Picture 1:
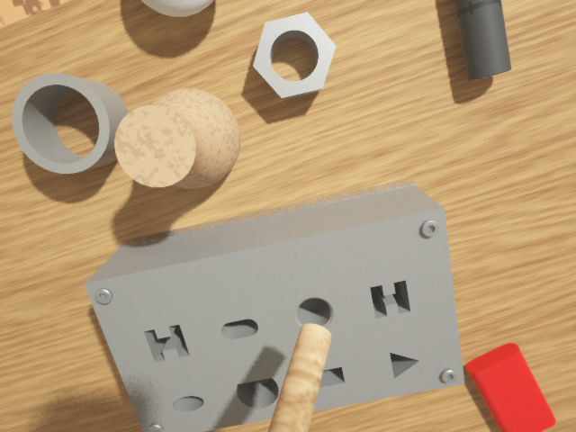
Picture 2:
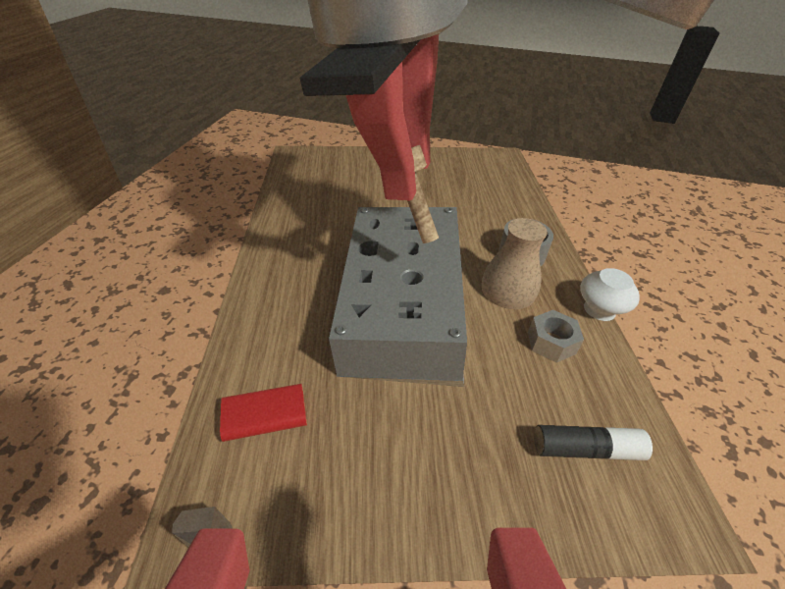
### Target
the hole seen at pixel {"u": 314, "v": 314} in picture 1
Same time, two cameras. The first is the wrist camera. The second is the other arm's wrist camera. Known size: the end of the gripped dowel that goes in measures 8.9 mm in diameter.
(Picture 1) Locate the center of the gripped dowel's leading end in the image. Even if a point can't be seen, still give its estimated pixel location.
(315, 333)
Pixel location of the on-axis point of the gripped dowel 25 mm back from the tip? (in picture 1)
(289, 424)
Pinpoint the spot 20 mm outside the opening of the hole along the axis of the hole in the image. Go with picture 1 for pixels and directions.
(319, 350)
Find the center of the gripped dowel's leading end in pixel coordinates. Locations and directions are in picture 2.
(430, 240)
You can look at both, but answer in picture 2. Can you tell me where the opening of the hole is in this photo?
(411, 276)
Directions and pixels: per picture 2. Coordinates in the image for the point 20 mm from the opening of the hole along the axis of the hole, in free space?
(411, 249)
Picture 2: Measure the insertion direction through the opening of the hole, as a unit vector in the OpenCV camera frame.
[0.06, 0.72, 0.69]
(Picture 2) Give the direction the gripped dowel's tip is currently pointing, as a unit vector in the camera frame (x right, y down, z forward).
[0.36, 0.89, 0.28]
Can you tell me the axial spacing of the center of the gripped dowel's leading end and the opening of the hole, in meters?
0.0265 m
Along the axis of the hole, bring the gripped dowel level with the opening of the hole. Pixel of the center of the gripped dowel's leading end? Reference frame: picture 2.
(429, 277)
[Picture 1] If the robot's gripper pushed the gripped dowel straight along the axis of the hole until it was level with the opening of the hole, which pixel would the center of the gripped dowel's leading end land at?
(309, 288)
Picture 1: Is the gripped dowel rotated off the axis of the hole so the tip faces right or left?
Right
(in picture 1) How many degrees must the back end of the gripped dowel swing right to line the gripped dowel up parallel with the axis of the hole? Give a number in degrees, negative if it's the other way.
21
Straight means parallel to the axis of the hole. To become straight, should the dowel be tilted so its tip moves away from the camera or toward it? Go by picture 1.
It should be tilted so its tip moves away from the camera.
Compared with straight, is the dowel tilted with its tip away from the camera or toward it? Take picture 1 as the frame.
It's tilted with its tip toward the camera.
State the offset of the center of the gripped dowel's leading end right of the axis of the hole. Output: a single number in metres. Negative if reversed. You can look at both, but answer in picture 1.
-0.0002
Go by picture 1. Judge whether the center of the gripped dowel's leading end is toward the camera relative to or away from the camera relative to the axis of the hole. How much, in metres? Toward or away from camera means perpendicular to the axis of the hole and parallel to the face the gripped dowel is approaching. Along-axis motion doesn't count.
Toward, 0.0102 m
